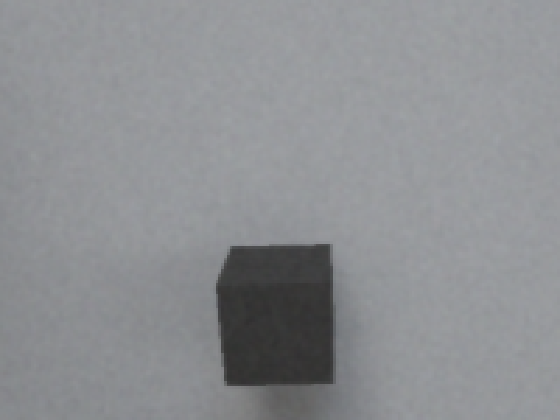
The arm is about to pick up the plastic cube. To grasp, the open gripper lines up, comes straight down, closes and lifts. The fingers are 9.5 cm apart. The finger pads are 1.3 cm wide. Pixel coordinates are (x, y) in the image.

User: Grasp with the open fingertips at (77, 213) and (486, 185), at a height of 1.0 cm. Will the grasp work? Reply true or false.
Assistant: false
